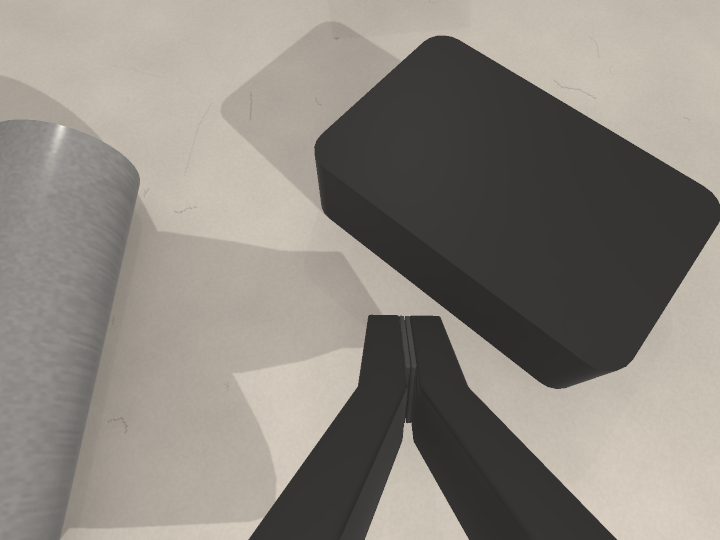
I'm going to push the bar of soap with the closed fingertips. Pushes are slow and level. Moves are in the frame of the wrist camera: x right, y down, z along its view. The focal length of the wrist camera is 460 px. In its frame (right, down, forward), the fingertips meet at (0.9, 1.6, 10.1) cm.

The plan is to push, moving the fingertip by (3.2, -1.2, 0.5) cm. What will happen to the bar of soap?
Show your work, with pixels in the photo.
The push goes from (402, 343) to (537, 288).
In the photo, it goes mostly right.
The center of mass is at (497, 203).
The push's line passes below the center of mass.
Pushing right, below the center of mass, turns it counterclockwise.
Answer: It slides, and turns counterclockwise by about 25° (seen from above).

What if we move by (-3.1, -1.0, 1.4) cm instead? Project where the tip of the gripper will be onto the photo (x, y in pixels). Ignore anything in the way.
(275, 295)
